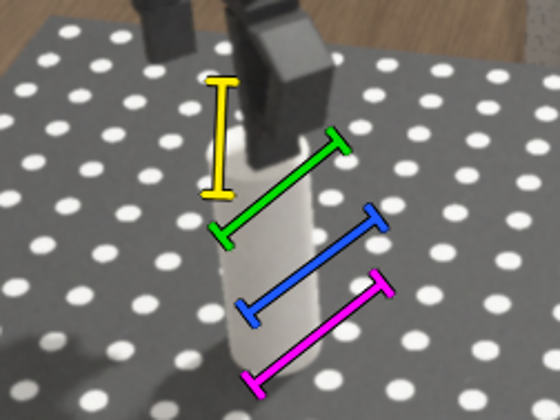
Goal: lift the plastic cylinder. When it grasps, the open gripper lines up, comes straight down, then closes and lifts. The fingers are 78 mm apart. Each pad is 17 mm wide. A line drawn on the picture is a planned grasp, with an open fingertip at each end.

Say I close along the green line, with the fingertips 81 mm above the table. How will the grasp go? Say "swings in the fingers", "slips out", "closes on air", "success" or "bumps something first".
success
